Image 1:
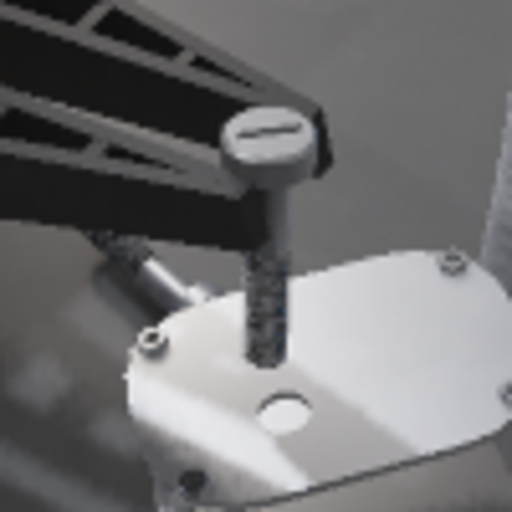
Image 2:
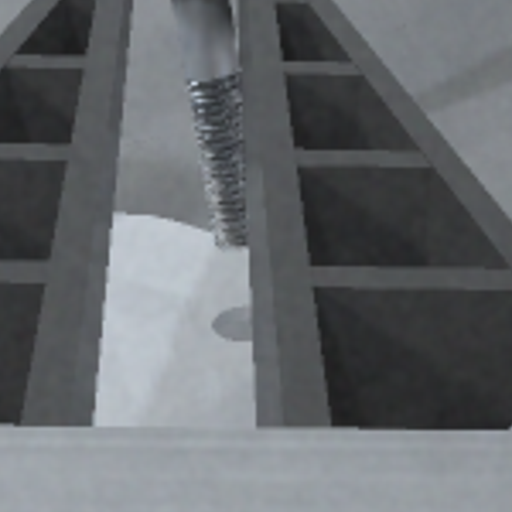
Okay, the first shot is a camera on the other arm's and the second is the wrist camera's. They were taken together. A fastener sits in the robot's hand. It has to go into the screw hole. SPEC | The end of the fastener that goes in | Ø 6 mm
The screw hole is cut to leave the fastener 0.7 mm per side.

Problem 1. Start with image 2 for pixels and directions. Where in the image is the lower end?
(242, 240)
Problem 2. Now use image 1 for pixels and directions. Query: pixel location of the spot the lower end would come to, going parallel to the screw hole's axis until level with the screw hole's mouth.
(274, 407)
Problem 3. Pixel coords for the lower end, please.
(265, 354)
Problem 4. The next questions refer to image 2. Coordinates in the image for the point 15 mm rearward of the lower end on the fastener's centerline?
(218, 103)
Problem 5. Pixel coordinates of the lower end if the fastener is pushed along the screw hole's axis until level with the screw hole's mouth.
(247, 330)
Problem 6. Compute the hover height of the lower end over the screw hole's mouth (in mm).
10.5 mm
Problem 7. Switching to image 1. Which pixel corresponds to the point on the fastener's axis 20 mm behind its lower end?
(267, 235)
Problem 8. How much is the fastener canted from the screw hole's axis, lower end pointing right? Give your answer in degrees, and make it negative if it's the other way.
-7
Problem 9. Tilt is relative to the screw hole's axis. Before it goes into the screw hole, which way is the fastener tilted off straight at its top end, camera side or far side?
Far side
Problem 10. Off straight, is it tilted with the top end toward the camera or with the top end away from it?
Top away
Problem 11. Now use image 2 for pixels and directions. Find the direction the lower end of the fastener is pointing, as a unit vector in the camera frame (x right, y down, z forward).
[0.16, 0.96, 0.21]
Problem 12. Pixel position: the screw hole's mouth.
(246, 323)
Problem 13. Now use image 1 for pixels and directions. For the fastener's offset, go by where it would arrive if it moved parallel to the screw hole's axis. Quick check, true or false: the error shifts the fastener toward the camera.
False
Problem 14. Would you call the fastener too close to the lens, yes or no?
No
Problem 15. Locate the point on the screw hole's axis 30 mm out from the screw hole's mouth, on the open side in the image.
(258, 249)
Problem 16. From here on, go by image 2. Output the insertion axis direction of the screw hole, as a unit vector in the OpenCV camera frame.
[0.04, 0.96, 0.27]
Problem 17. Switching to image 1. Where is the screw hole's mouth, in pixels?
(283, 411)
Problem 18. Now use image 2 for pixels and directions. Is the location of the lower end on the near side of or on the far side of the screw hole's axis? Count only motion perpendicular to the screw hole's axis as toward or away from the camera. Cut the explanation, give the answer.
near side
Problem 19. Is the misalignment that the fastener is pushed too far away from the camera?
No
